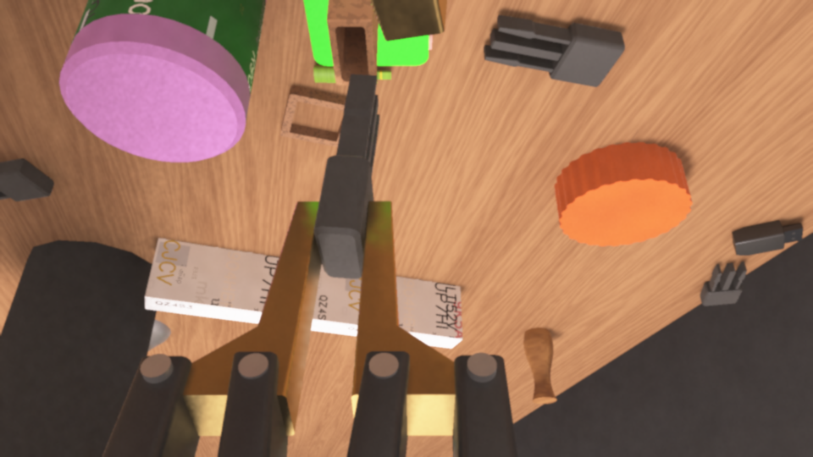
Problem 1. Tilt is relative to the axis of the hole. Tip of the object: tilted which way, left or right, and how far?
5° to the right

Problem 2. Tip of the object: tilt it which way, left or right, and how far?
5° to the left

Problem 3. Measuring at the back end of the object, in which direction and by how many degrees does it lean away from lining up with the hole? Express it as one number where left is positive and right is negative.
+5°

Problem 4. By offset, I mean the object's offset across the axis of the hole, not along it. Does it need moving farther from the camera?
No.

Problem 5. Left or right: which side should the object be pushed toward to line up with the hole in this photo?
left

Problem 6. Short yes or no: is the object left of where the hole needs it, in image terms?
No
